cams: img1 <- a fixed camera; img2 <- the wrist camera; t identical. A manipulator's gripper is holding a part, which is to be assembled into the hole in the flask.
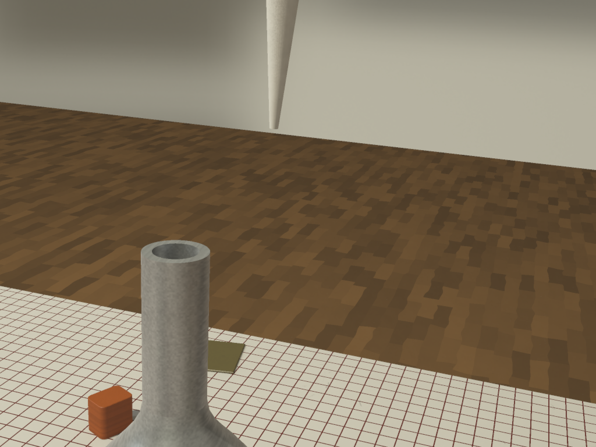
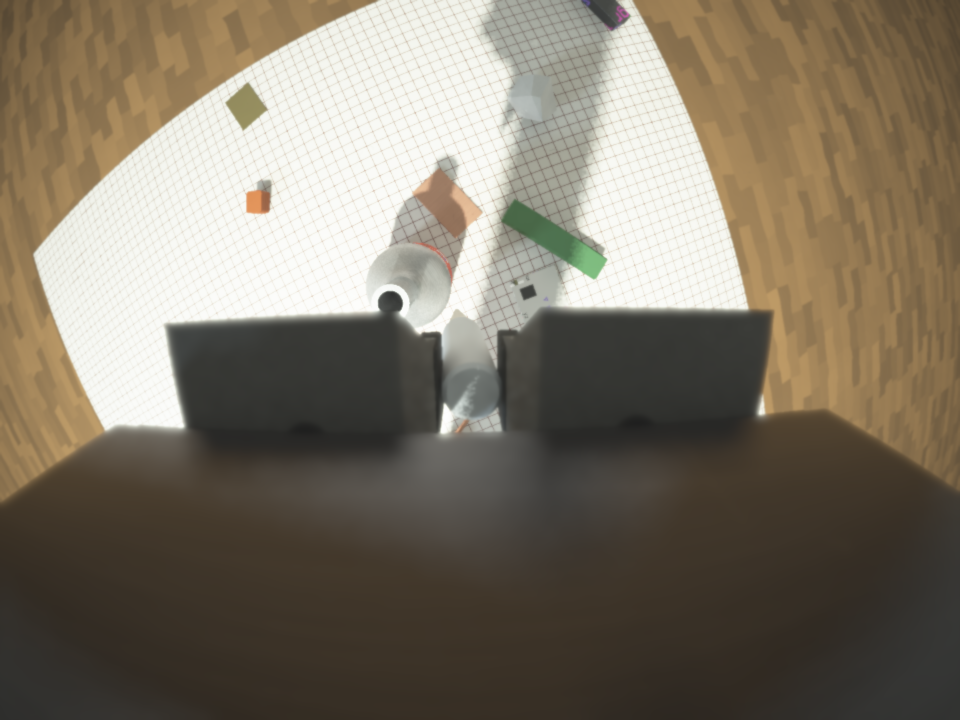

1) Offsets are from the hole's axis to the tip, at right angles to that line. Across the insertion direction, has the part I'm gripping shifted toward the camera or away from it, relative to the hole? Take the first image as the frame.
It has shifted toward the camera.

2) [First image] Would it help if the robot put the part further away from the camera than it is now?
Yes

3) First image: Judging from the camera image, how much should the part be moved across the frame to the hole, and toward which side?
27.4 mm toward the left
